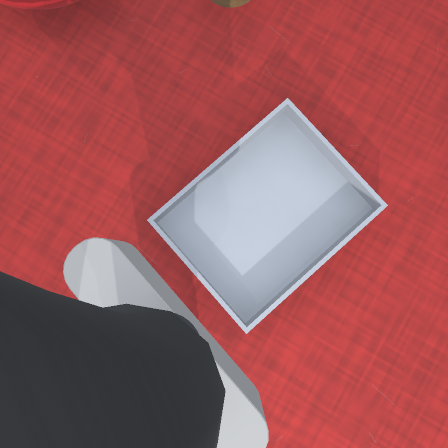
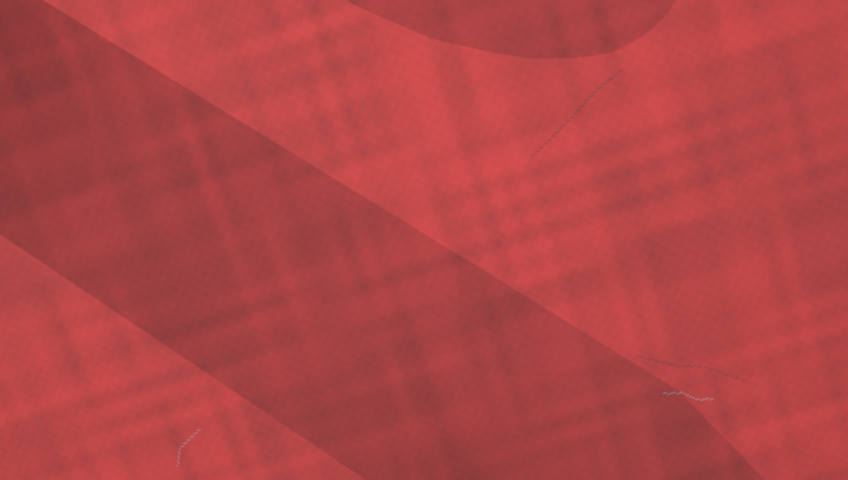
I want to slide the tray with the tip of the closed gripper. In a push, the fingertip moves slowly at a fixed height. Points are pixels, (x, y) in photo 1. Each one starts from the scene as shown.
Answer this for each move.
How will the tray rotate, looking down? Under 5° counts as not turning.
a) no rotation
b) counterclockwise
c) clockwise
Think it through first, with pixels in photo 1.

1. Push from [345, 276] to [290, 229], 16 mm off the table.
Center of mass: [265, 214]
Looking along the push, its line passes 3 mm right of the center of mass.
That leaves almost no lever to turn it.
Answer: a

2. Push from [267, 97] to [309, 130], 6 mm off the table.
Center of mass: [265, 214]
Looking along the push, its line passes 88 mm left of the center of mass.
Pushing on the left turns it clockwise.
Answer: c
